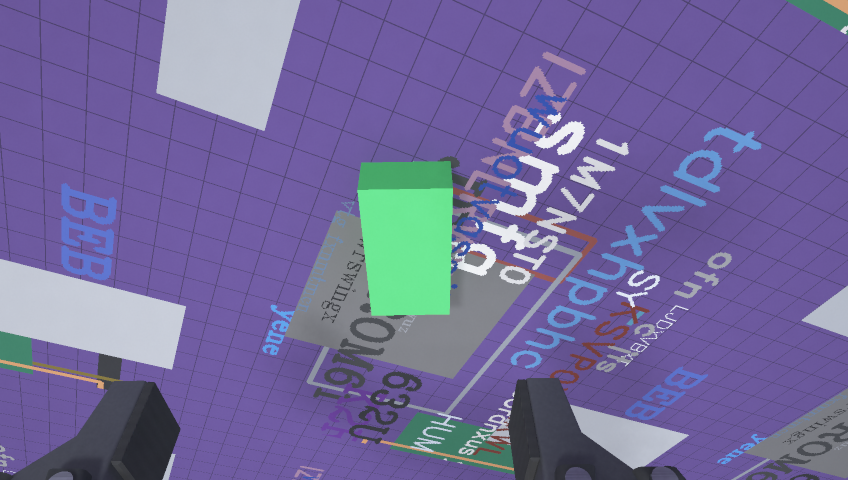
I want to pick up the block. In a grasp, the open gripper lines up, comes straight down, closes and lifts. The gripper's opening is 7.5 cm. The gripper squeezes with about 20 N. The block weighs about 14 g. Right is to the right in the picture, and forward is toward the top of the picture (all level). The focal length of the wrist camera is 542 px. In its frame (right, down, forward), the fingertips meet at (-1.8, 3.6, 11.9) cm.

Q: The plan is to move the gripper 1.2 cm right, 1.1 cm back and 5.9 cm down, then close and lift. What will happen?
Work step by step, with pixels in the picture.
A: Open fingertips: (284, 259) and (522, 258)
Their height above the table: 0.3 cm
Way in: clear.
The fingers overlap it by 1.0 cm from their tips.
Width at the pads: 2.4 cm
Once gripped, the pads press on it head-on.
Weight: about 14 g
Center of mass: (408, 243), 1.0 cm horizontally from the middle of where it's gripped
The pads can hold that.
Answer: It's held firmly, and lifts cleanly.
